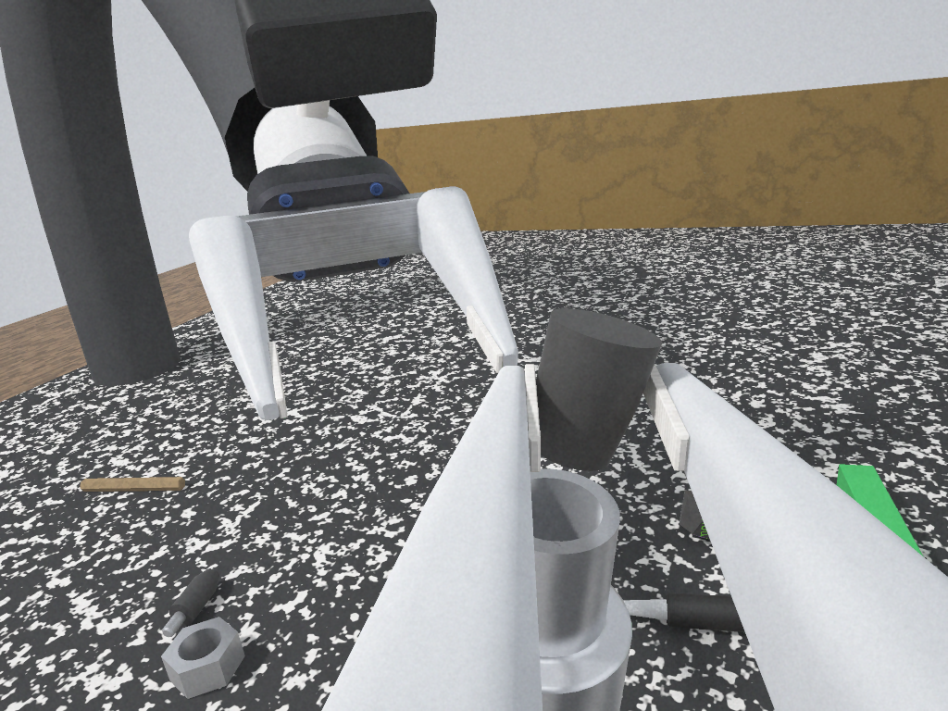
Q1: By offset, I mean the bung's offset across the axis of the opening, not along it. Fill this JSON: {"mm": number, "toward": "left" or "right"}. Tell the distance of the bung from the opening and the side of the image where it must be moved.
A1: {"mm": 2.4, "toward": "left"}
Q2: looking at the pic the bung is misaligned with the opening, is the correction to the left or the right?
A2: to the left
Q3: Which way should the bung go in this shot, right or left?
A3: It should go left.
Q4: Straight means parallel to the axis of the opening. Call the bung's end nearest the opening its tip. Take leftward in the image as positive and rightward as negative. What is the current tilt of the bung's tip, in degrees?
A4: 10°
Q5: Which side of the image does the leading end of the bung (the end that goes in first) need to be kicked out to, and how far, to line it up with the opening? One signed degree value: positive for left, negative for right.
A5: -10°
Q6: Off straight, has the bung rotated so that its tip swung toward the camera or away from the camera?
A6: Toward the camera
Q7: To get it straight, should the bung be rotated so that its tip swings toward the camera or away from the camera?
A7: Away from the camera
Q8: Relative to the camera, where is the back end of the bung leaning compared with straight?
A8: Away from the camera
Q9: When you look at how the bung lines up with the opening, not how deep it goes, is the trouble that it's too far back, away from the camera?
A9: Yes
